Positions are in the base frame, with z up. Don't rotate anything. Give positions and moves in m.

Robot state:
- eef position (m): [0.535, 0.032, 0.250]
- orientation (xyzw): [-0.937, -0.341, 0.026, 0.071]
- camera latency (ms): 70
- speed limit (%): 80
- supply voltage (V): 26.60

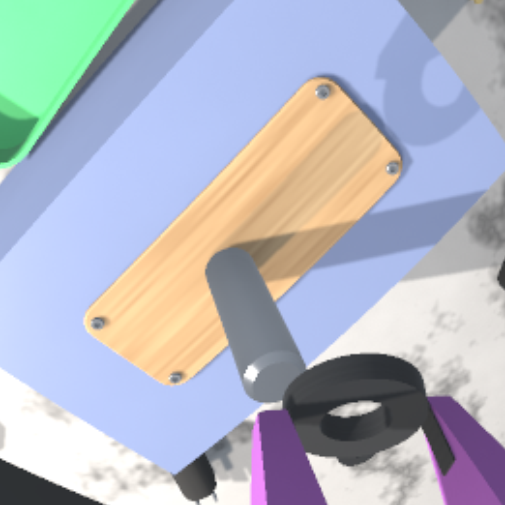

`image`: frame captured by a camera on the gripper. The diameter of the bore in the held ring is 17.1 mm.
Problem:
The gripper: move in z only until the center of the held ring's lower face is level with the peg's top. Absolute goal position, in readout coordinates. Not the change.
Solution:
[0.535, 0.032, 0.237]
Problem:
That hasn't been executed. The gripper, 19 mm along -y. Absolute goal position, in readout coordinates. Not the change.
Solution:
[0.535, 0.013, 0.250]
